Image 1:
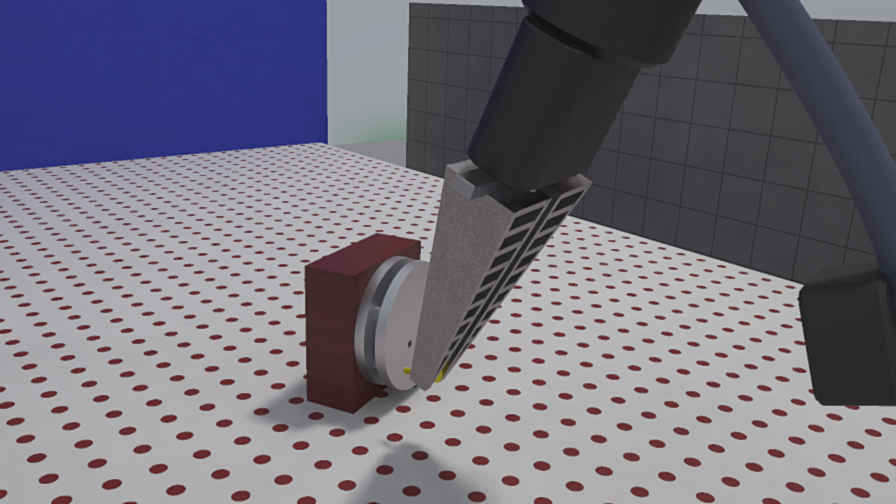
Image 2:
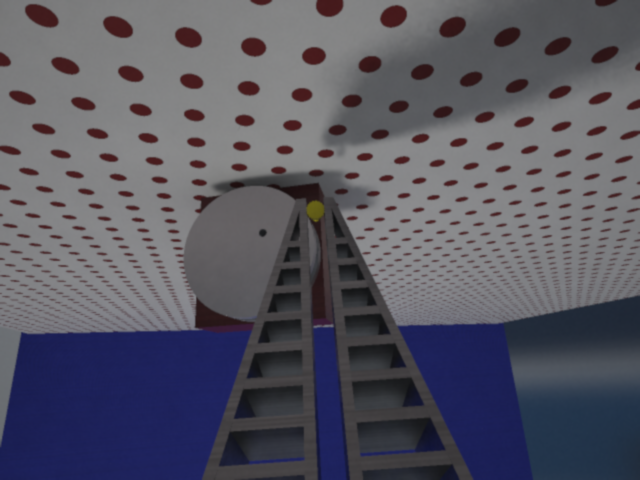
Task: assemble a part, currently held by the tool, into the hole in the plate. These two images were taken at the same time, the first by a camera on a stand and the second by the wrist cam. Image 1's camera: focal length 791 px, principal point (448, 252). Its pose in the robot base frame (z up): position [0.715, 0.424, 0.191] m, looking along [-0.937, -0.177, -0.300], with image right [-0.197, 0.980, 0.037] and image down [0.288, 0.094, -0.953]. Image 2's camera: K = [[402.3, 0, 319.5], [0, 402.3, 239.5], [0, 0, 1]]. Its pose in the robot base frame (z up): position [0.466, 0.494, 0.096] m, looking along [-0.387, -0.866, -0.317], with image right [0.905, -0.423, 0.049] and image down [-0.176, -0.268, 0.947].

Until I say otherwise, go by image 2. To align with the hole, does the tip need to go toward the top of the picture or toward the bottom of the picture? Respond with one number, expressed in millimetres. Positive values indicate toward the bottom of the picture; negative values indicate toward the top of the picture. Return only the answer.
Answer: 0.6
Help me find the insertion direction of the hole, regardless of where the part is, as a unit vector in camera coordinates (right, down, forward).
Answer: [0.18, 0.30, 0.94]
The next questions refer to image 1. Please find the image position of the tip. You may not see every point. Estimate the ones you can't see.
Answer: (405, 370)
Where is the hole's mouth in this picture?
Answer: (409, 344)
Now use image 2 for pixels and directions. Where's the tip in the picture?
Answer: (316, 218)
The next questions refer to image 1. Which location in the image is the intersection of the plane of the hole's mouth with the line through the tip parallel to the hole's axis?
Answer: (380, 364)
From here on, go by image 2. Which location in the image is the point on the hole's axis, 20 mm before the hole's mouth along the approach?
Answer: (248, 217)
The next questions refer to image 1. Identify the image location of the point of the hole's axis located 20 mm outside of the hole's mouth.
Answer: (446, 352)
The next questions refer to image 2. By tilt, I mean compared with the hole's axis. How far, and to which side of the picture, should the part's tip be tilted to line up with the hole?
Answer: 10° to the right
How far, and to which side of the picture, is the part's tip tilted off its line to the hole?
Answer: 10° to the left
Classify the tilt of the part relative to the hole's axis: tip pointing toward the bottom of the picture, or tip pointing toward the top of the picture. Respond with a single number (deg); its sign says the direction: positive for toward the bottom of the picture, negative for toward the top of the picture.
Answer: -11
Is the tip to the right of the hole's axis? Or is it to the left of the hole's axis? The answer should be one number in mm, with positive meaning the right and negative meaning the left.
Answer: 28.3
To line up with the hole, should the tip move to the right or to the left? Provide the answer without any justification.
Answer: Left
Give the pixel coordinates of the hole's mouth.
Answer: (262, 232)
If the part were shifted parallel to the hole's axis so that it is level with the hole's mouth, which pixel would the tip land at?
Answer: (321, 228)
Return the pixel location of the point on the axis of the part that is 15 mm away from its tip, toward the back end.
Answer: (315, 211)
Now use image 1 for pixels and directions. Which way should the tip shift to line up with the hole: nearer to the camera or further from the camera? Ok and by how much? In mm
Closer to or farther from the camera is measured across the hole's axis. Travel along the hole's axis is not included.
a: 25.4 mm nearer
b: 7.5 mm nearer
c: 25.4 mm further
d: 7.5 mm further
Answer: c
